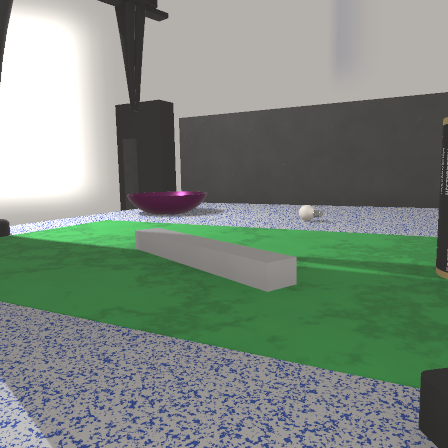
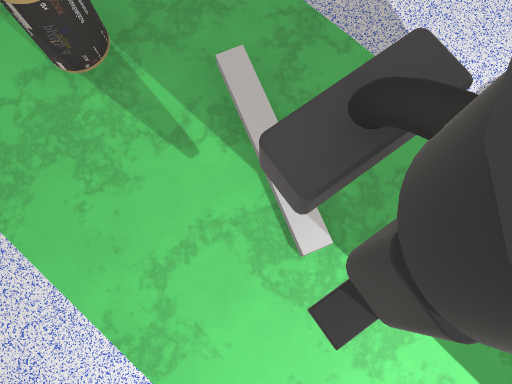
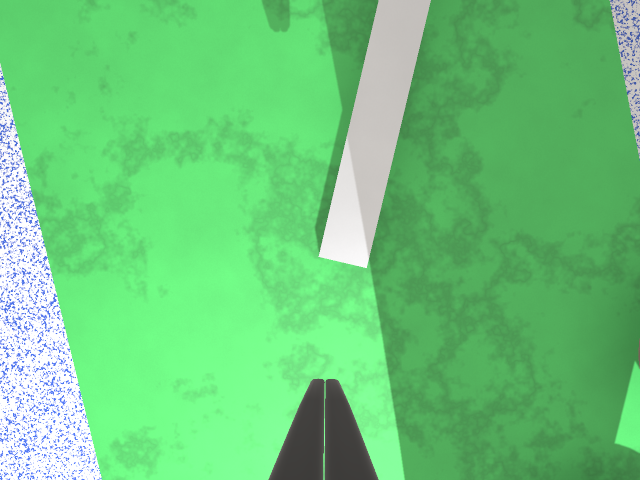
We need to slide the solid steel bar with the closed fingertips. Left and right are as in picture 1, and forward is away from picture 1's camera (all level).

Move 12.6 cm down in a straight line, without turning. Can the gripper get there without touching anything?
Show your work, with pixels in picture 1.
Path of the gripper's tip: (135, 111) to (140, 218)
Height above the table: 15.6 cm to 3.0 cm
Nothing is in the way.
Answer: Yes.
